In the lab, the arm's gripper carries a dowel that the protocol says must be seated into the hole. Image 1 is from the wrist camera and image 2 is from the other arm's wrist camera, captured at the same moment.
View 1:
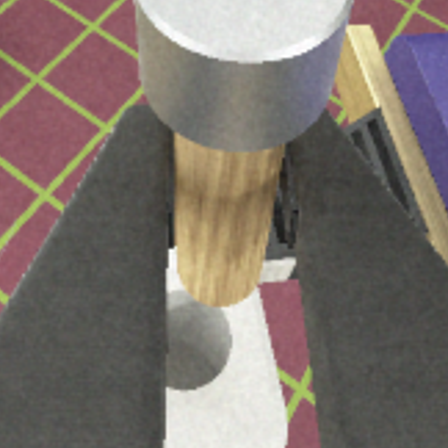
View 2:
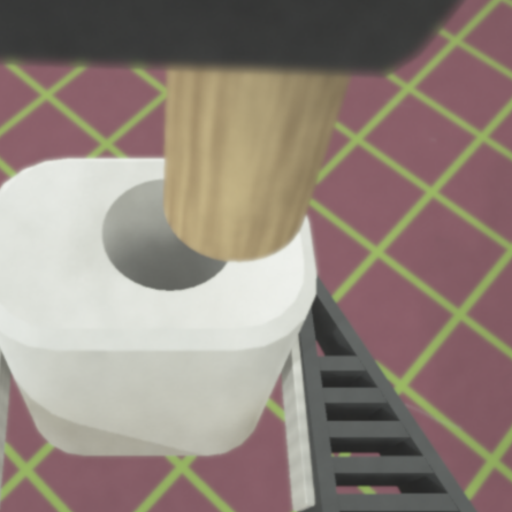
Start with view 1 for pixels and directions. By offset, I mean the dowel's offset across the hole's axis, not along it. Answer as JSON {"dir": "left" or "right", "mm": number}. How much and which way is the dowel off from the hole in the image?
{"dir": "right", "mm": 3.6}
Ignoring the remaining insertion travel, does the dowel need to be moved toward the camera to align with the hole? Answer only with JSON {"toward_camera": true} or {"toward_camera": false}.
{"toward_camera": true}
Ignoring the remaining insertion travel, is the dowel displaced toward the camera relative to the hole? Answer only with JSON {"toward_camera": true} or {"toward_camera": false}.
{"toward_camera": false}
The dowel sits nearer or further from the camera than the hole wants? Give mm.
Further, 6.4 mm.
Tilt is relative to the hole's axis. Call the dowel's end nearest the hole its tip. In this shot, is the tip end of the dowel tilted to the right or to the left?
It's tilted to the right.
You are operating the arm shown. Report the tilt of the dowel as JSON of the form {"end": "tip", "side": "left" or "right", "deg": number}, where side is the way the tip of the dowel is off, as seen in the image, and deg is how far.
{"end": "tip", "side": "right", "deg": 2}
